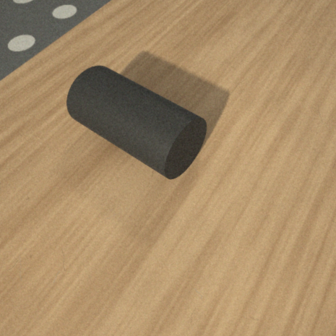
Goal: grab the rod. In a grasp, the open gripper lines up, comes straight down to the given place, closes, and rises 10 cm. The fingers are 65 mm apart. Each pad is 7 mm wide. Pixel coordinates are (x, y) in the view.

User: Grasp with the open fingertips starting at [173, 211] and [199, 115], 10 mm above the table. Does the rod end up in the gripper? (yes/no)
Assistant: no
